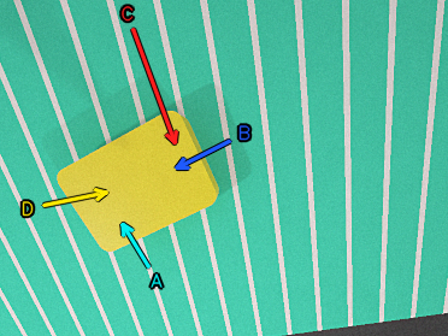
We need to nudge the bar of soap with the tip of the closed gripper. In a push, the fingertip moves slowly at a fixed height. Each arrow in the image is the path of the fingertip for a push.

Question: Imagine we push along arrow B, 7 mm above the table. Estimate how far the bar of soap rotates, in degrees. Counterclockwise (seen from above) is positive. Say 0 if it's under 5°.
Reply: 0
